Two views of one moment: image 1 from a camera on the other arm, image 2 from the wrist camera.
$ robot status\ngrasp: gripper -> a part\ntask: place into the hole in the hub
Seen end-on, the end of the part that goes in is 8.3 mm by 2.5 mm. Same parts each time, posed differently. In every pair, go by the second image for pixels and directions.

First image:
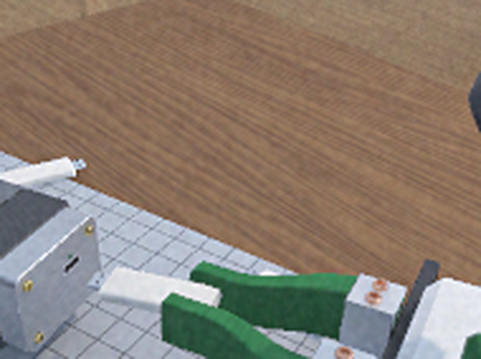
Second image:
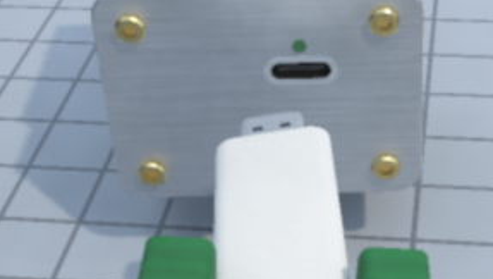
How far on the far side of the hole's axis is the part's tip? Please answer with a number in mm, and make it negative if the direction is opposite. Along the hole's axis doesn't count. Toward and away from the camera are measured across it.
0.6

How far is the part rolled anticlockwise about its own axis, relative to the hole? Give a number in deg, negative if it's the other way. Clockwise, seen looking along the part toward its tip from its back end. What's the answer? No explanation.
5

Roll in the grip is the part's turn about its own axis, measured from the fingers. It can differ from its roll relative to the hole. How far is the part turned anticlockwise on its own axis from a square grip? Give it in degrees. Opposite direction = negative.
11
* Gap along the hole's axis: 12.0 mm

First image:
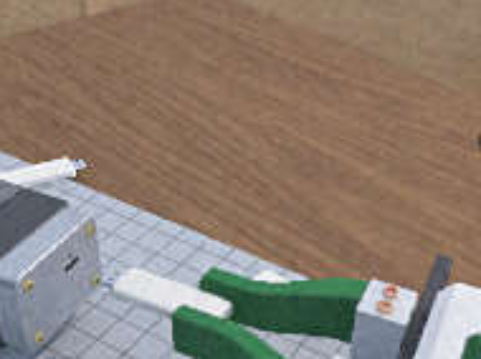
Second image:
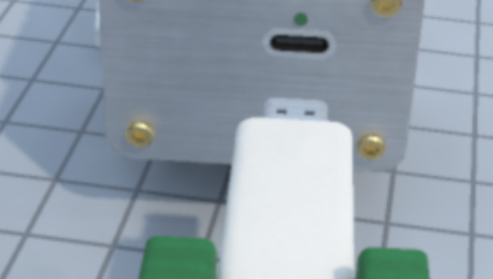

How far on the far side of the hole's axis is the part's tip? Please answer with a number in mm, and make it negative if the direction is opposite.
-0.1

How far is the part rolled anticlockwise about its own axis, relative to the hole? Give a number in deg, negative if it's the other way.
0

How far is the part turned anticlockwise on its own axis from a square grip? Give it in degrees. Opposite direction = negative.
0
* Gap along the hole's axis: 15.9 mm

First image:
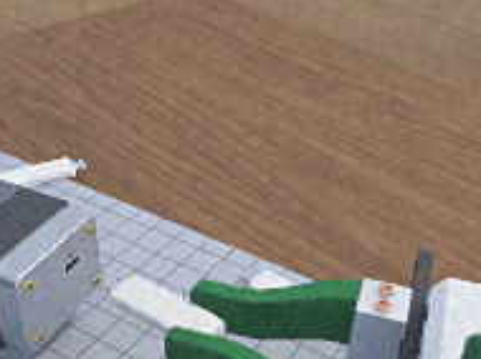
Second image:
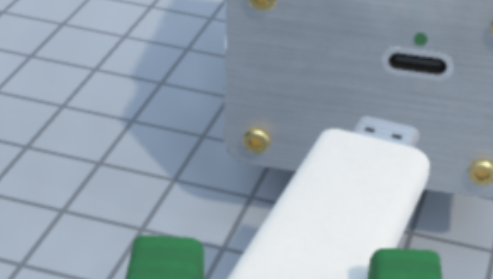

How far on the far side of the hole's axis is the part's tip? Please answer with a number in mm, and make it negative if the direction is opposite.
-0.4

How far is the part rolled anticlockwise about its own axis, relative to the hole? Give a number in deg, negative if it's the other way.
0

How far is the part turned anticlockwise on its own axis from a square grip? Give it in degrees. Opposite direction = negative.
0
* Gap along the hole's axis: 18.5 mm

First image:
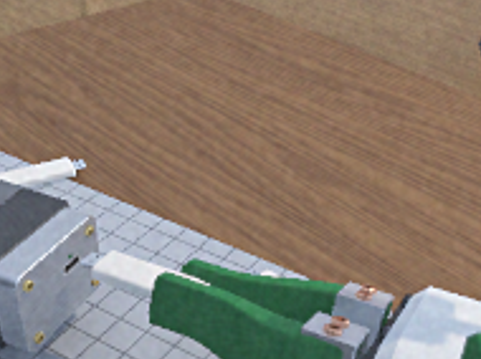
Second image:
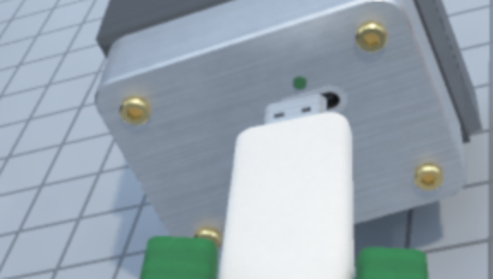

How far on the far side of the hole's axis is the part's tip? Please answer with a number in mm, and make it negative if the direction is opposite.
-5.1

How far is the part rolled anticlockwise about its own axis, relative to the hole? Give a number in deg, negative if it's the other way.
-6

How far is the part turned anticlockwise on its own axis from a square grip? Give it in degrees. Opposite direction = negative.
18
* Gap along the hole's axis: 7.6 mm

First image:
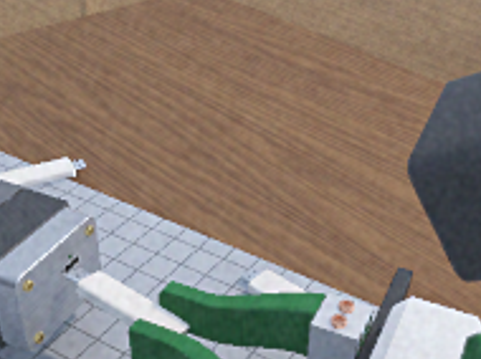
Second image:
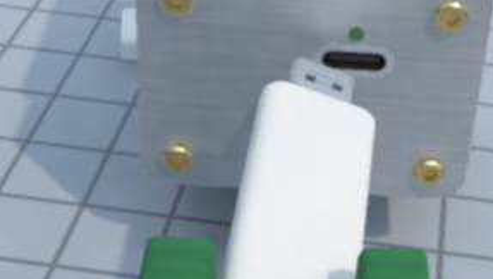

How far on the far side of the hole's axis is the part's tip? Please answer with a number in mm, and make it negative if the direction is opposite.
-0.7

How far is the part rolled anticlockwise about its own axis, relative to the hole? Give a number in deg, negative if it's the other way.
-18

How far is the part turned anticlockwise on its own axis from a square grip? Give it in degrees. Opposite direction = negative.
-17
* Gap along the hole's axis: 3.8 mm
